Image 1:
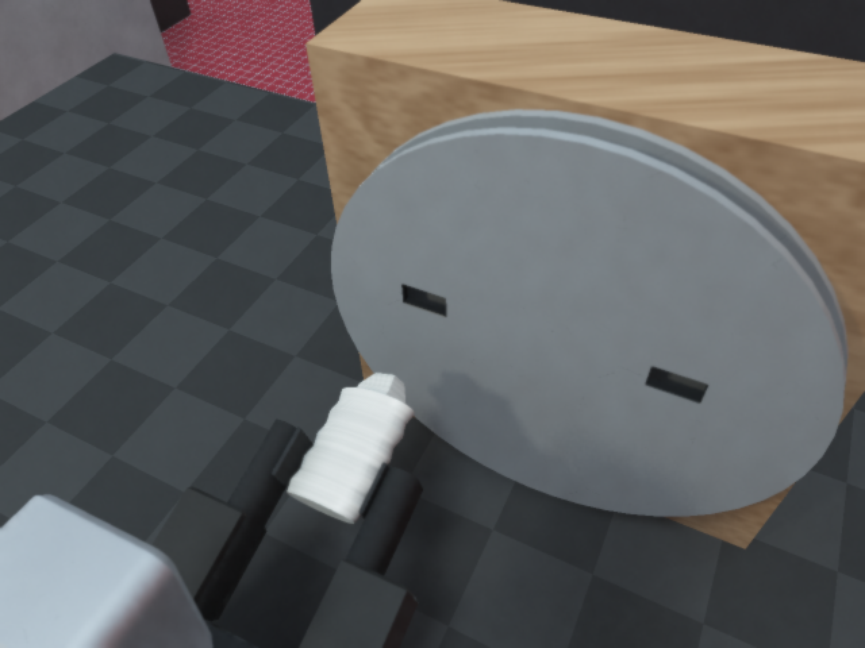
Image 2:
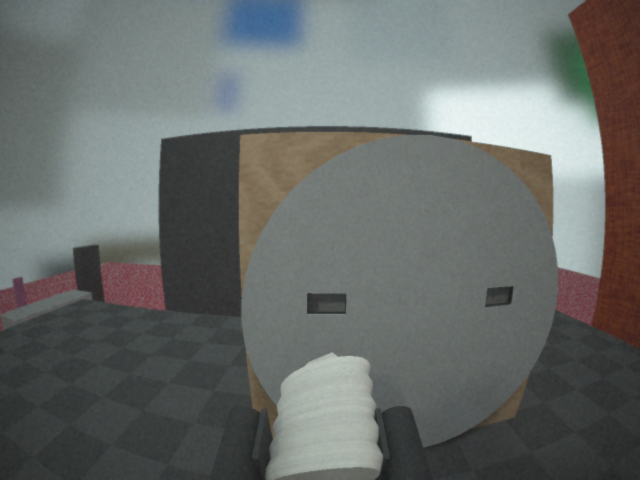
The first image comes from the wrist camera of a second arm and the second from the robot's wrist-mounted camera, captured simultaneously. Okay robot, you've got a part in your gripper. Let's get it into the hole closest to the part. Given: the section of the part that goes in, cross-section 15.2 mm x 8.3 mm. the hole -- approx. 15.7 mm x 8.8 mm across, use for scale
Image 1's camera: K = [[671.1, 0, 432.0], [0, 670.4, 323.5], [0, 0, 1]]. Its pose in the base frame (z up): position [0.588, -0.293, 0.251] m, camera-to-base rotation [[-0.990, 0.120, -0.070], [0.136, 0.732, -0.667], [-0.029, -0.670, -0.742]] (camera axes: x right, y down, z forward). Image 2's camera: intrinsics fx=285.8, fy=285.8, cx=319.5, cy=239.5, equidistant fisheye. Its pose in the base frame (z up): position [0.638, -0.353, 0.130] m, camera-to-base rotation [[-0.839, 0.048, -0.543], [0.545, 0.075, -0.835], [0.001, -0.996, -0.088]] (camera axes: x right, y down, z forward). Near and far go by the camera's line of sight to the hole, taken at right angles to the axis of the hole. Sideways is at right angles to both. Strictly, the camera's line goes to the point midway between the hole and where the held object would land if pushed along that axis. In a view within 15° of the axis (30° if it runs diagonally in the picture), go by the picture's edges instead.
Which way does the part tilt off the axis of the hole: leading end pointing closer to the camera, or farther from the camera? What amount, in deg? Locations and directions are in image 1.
Closer, 13°
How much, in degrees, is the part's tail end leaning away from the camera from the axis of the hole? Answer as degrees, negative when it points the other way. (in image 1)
13
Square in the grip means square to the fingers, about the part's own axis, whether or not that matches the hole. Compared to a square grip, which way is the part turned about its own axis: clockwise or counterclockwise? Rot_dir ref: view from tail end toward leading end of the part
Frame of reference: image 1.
Counterclockwise
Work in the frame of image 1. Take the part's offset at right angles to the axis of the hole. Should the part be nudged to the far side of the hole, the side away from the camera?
No
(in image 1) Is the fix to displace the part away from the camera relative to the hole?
No
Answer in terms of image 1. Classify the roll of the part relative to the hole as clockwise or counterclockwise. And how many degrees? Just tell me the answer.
Counterclockwise, 31°
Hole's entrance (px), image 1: [424, 300]
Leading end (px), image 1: [389, 378]
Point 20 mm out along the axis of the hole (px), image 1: [395, 342]
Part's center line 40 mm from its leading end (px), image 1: [328, 491]
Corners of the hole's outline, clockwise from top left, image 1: [402, 284], [445, 298], [445, 317], [403, 302]
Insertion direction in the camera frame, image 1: [0.44, -0.67, 0.59]
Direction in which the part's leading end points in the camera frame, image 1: [0.43, -0.81, 0.39]
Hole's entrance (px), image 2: [326, 304]
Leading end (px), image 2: [324, 361]
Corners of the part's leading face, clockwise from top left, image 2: [308, 361], [332, 352], [339, 361], [316, 370]
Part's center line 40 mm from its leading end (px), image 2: [320, 465]
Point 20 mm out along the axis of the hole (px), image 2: [326, 321]
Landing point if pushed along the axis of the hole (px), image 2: [324, 334]
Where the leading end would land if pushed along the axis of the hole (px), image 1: [423, 327]
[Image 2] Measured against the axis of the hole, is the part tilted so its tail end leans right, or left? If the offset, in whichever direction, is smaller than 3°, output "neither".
neither
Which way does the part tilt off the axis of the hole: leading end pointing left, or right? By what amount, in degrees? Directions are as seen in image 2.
Right, 1°
